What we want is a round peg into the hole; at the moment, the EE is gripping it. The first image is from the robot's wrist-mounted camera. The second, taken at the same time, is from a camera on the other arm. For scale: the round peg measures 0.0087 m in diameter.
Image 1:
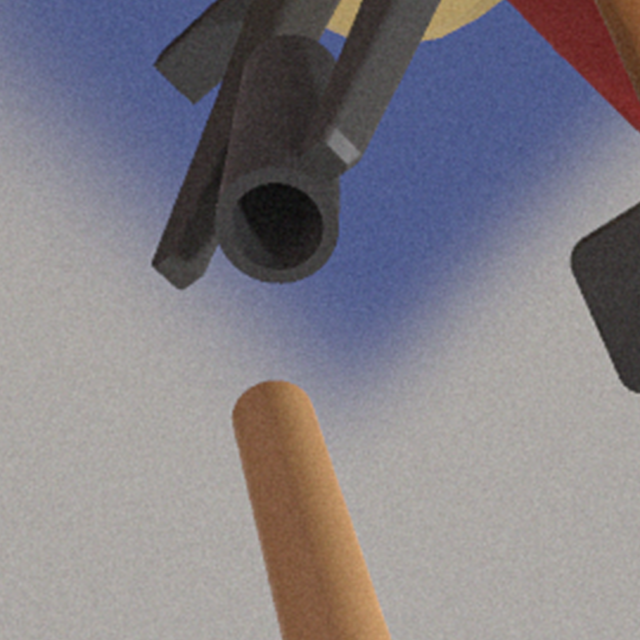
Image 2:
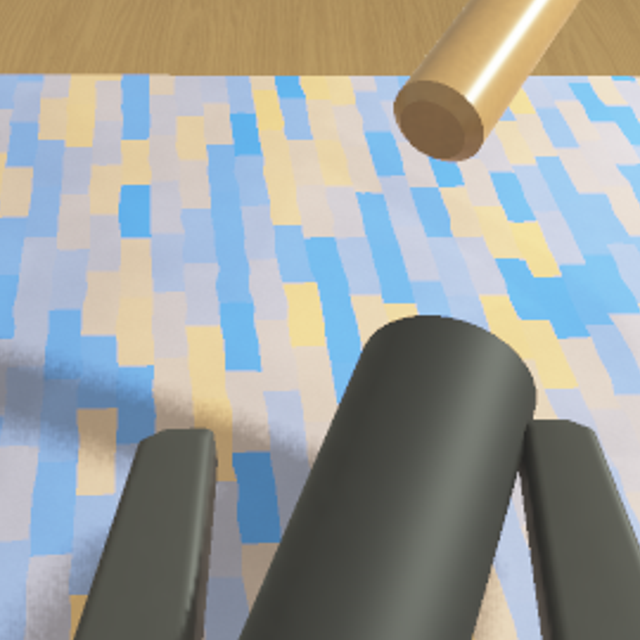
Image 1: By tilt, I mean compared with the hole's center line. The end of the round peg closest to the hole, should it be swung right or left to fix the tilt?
It should be swung right.
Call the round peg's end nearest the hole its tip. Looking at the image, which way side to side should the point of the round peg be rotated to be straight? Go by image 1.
Right
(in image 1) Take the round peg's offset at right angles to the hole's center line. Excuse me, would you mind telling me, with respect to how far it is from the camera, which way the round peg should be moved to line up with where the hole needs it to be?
Nearer the camera
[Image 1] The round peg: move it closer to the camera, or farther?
Closer
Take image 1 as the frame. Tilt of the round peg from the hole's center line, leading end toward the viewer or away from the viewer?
away
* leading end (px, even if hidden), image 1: (271, 411)
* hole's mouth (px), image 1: (277, 227)
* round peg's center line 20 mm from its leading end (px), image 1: (300, 513)
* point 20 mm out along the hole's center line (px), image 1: (267, 312)
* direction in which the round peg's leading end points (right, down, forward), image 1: [-0.18, -0.58, 0.79]
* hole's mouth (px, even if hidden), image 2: (446, 384)
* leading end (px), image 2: (432, 130)
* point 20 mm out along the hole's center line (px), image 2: (501, 228)
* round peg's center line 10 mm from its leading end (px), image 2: (477, 66)
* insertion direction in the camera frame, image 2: [-0.29, 0.62, -0.73]
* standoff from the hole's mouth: 22.4 mm
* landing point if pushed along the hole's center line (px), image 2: (357, 294)
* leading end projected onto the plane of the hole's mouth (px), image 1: (281, 309)
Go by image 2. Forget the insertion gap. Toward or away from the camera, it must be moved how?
Away from the camera
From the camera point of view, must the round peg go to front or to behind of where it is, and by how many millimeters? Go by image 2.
To behind, 5.5 mm
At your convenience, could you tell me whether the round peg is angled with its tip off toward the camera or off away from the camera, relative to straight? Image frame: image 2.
Away
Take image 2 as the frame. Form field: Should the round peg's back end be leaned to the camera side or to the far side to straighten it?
The back end should be leaned 7° to the far side.
